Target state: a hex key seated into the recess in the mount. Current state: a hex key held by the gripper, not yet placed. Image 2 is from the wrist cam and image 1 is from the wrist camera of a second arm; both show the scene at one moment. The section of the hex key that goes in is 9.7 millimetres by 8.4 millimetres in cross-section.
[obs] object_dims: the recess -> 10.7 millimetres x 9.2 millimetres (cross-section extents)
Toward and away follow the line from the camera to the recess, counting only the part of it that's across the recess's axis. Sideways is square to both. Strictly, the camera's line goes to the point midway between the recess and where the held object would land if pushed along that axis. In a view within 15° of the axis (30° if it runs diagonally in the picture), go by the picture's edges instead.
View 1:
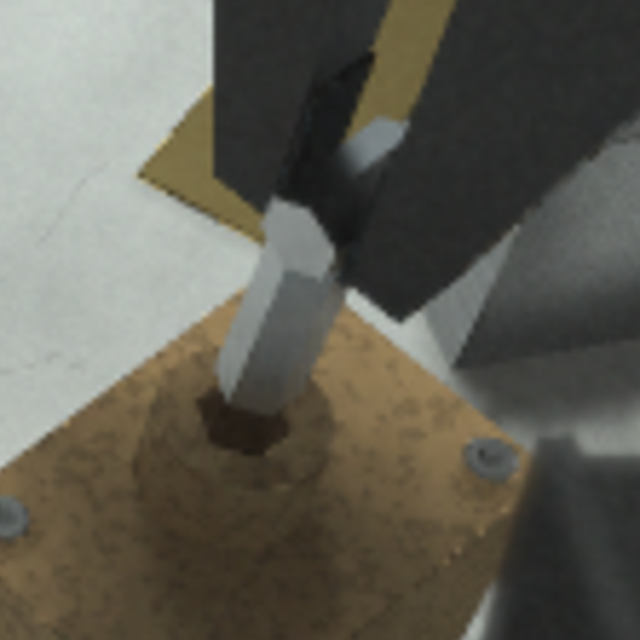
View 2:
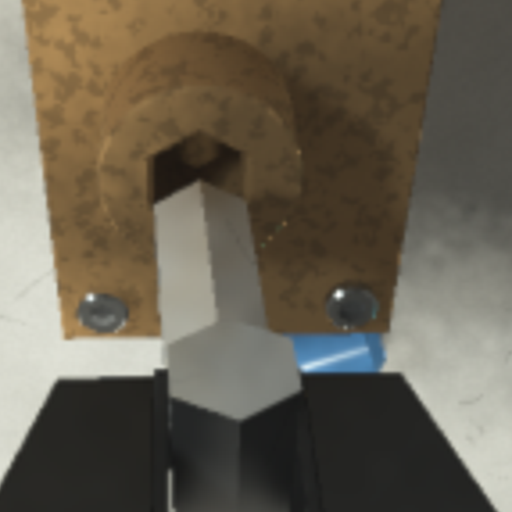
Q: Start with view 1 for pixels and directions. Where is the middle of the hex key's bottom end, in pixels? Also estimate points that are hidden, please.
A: [256, 382]
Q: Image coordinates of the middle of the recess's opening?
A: [245, 416]
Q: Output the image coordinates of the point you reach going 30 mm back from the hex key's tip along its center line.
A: [327, 221]
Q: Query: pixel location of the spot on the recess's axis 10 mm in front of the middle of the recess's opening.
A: [265, 363]
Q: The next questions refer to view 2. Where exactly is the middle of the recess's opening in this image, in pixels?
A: [199, 183]
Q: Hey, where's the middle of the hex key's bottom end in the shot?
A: [199, 220]
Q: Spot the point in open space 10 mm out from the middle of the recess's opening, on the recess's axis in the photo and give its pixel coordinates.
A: [201, 242]
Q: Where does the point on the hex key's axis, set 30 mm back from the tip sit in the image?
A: [227, 460]
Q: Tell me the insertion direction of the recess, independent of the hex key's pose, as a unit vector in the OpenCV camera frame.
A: [0.01, -0.70, 0.72]
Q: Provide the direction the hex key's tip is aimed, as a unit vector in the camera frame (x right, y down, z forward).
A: [-0.04, -0.72, 0.69]
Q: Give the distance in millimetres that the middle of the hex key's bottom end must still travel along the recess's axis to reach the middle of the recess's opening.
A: 6 mm
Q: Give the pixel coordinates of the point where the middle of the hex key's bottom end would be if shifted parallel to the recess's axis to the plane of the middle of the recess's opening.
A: [198, 184]
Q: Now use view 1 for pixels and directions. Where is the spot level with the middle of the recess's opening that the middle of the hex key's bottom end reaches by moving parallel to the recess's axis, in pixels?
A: [243, 416]
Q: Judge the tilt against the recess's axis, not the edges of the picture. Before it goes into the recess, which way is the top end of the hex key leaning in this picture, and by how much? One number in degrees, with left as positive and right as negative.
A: -2°
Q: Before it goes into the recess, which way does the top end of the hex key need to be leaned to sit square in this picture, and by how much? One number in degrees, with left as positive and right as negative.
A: 2°
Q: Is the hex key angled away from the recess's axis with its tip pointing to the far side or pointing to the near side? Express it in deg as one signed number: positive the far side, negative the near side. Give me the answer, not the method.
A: +3
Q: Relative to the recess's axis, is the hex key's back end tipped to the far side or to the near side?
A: Near side
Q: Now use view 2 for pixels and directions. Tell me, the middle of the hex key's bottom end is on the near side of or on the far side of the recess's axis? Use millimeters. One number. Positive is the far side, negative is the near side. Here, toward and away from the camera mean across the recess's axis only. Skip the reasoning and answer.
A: 0
